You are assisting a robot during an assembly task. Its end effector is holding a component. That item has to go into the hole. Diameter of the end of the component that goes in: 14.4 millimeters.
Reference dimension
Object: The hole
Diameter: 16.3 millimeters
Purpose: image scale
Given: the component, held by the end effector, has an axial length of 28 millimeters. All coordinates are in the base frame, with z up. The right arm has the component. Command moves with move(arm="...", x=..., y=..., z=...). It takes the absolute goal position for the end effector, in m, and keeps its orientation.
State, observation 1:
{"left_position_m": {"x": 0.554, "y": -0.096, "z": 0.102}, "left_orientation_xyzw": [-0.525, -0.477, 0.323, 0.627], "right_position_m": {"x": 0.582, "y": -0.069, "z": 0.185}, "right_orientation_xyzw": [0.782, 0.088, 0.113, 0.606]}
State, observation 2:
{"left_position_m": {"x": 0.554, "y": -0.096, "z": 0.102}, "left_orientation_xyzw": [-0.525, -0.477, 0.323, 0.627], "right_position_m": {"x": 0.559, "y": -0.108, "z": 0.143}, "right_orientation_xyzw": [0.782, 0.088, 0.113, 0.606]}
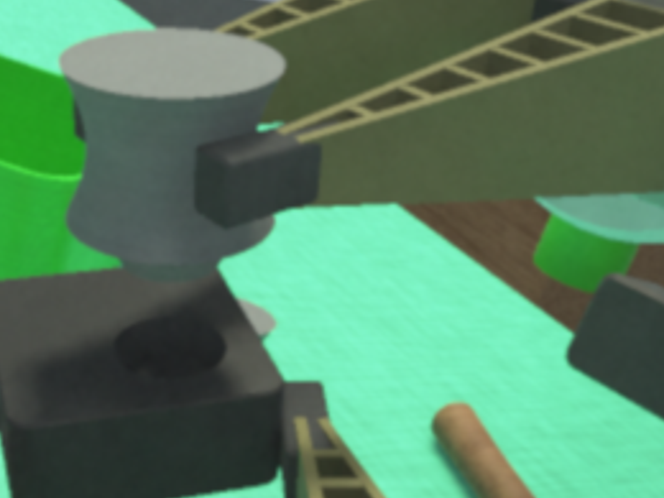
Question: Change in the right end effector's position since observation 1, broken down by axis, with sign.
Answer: {"x": -0.023, "y": -0.039, "z": -0.042}
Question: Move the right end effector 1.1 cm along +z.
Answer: move(arm="right", x=0.559, y=-0.108, z=0.154)
